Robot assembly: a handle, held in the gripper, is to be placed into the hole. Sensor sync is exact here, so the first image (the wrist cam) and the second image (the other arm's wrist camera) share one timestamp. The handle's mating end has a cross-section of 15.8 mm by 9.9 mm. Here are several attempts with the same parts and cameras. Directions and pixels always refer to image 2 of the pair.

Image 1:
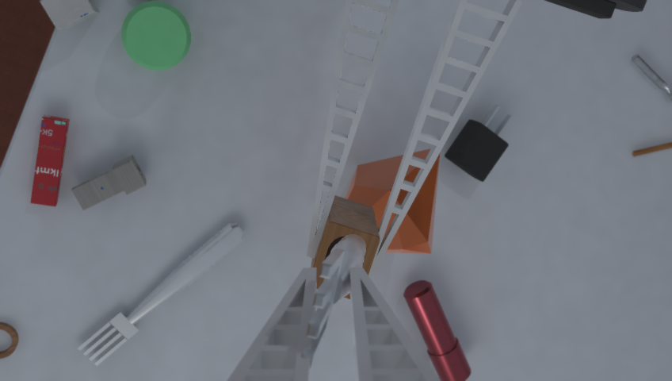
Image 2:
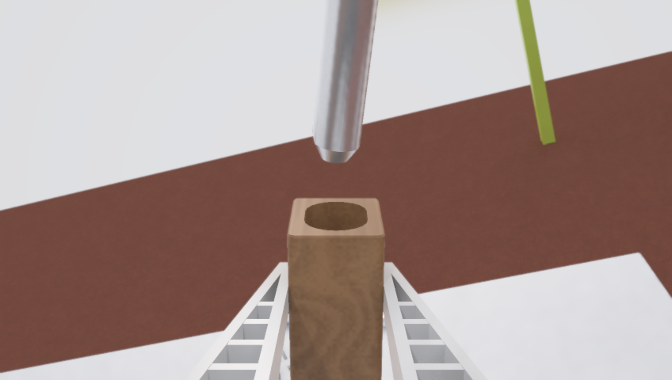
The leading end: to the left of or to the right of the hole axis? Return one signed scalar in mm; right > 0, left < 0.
-0.5

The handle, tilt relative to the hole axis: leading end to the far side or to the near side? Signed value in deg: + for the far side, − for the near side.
+8.5

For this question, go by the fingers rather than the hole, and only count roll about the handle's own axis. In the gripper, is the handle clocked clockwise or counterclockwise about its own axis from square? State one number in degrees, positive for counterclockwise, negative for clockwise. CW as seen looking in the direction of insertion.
-12.4
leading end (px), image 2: (333, 154)

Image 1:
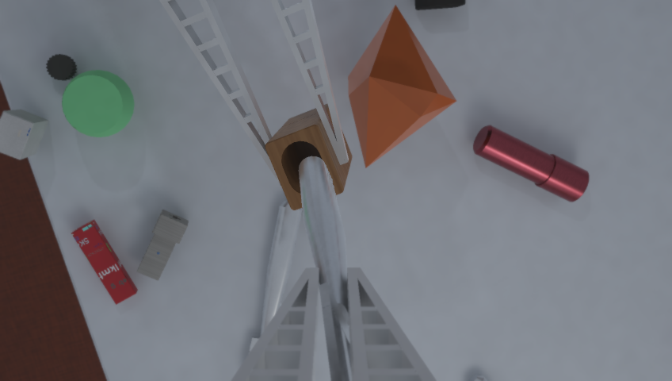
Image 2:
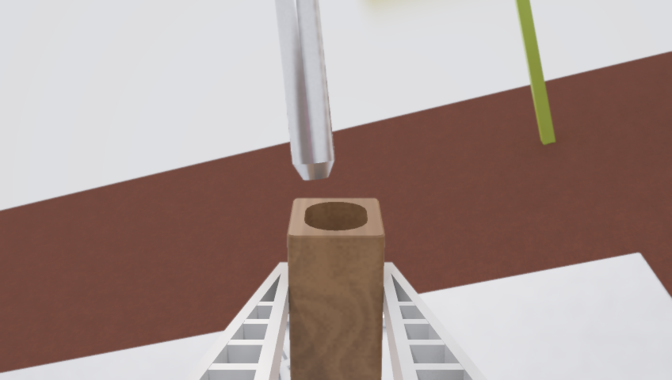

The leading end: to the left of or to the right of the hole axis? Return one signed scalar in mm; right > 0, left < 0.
-4.7

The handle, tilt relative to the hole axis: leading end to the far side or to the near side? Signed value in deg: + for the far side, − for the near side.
-9.6

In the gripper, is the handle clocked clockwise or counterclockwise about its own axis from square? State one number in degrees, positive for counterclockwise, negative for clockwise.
+22.5
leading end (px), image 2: (315, 177)

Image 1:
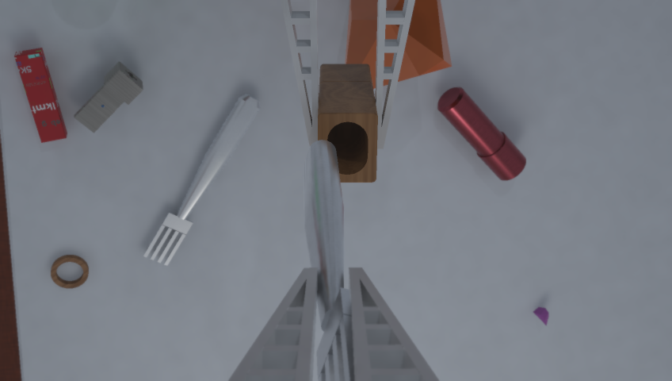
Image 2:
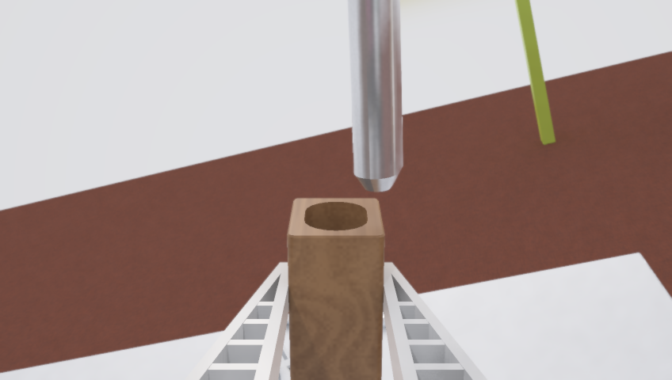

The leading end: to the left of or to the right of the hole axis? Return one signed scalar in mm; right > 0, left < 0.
+10.1

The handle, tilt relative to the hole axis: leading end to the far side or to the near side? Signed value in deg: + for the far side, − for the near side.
+1.0

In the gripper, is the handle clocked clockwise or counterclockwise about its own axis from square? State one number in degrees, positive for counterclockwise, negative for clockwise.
-17.5
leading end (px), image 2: (379, 185)
